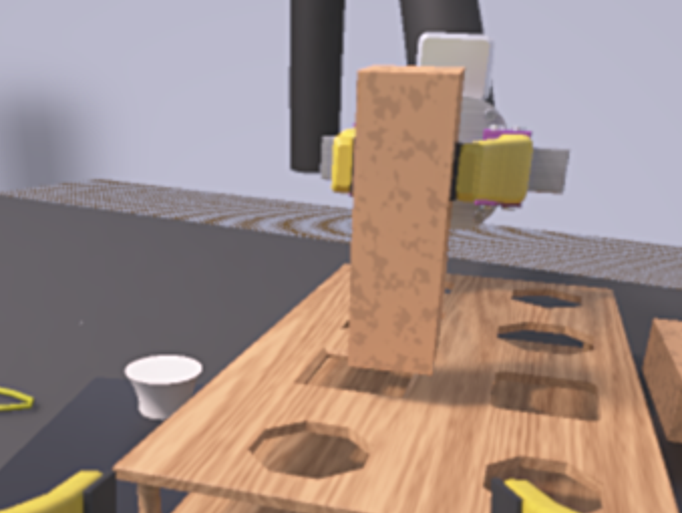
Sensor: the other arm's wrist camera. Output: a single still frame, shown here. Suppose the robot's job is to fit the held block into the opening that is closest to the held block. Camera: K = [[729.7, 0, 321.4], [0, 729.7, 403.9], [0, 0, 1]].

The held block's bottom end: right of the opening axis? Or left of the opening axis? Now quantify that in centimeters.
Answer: Right, 0.93 cm

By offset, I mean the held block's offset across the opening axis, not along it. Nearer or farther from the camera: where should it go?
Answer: farther

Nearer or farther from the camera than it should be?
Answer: nearer

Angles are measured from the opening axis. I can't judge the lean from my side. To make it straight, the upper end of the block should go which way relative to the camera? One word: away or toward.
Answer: away

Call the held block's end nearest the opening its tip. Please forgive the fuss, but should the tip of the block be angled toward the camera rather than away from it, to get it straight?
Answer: Yes

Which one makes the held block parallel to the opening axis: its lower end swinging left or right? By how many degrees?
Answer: Left, 1°

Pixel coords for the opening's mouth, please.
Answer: (362, 370)

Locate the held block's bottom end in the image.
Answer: (395, 353)

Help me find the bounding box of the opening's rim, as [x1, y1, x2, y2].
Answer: [301, 349, 418, 395]

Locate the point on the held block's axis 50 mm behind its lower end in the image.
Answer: (406, 171)

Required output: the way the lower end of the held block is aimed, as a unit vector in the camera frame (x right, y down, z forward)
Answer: [-0.01, 0.88, 0.47]

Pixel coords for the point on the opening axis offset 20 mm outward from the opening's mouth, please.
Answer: (366, 307)

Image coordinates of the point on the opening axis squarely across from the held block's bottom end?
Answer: (364, 337)

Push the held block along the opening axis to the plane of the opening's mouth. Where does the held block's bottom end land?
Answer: (392, 388)
